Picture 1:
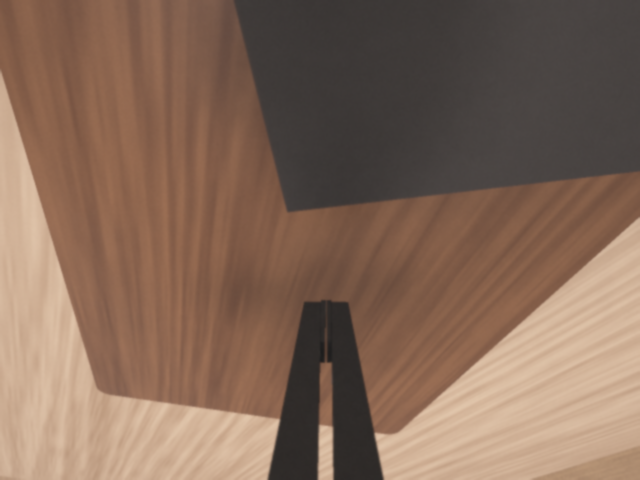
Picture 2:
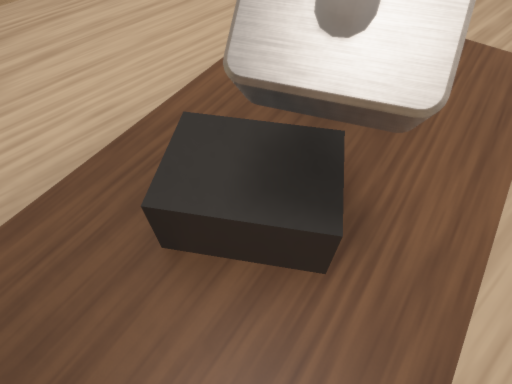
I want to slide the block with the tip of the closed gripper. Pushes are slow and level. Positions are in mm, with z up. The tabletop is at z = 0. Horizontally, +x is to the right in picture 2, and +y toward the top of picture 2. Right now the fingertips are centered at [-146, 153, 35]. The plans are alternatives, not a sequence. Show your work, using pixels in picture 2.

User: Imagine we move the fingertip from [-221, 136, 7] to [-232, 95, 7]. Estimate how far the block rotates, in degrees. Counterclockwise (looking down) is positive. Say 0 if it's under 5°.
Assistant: Center of mass: [252, 190]
Path: [219, 137] to [196, 187]
Looking along the push, its line passes 35 mm right of the center of mass.
Pushing on the right turns it counterclockwise.
Answer: 29

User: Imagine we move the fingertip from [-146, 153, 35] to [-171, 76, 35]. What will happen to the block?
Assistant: Center of mass: [252, 190]
Path: [337, 86] to [310, 184]
Looking along the push, its line passes 30 mm left of the center of mass.
Pushing on the left turns it clockwise.
Answer: It slides, and turns clockwise by about 35° (seen from above).
